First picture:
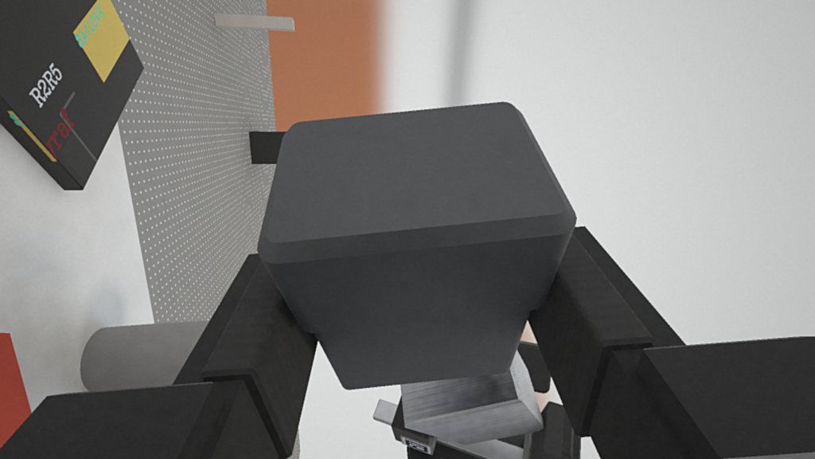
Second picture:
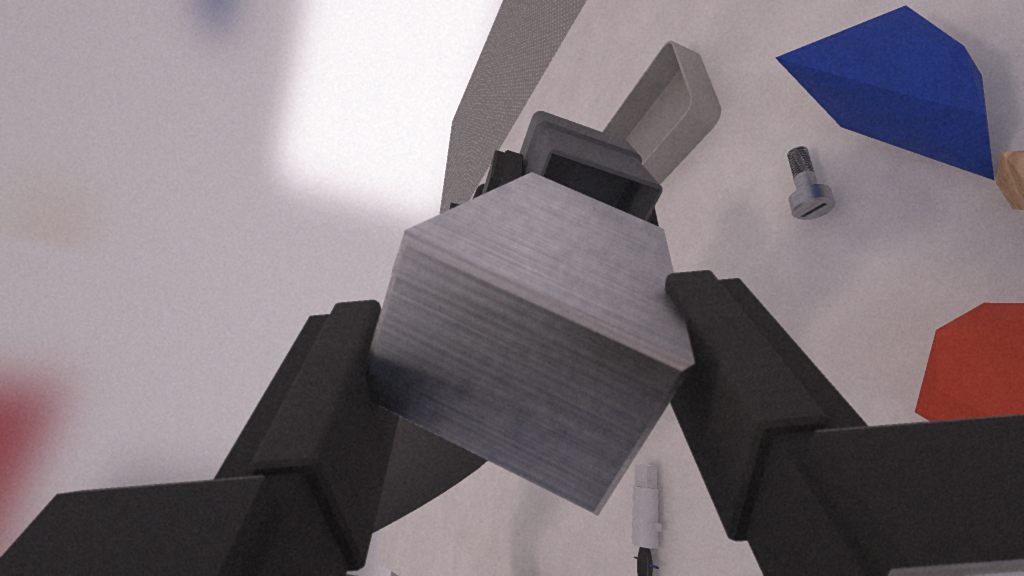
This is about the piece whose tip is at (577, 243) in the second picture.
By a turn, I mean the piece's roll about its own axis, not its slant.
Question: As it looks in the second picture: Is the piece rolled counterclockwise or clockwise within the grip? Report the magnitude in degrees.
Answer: 26° clockwise
